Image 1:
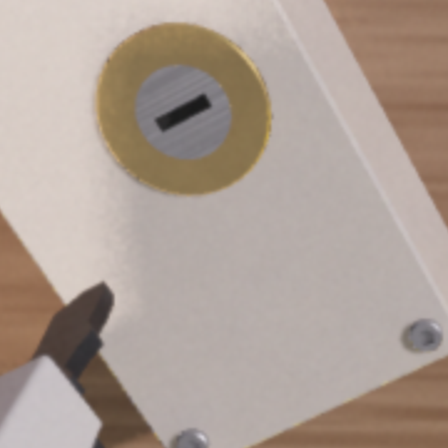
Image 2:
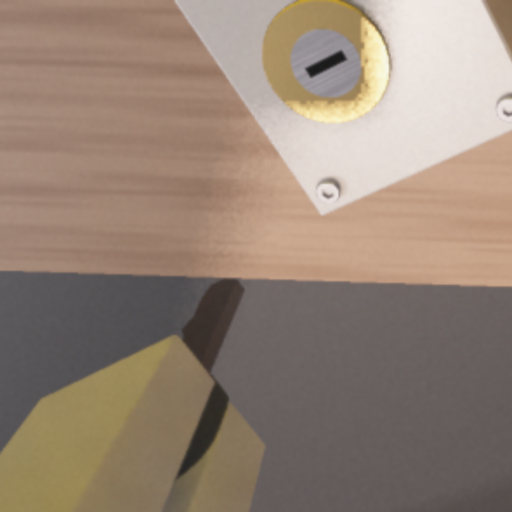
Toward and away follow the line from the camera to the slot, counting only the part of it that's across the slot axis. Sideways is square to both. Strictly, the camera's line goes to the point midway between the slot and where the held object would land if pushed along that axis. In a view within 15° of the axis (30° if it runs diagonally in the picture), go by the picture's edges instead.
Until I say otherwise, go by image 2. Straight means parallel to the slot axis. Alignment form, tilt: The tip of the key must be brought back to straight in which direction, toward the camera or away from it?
The tip must be brought back 6° toward the camera.

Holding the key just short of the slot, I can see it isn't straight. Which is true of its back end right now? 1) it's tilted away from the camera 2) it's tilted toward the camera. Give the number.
2

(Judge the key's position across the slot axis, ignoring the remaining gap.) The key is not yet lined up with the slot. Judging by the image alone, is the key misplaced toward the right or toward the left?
Toward the left

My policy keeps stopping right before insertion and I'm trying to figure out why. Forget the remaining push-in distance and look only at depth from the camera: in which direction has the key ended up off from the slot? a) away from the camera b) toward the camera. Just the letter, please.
a

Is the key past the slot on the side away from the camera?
Yes

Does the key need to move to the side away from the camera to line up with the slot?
No
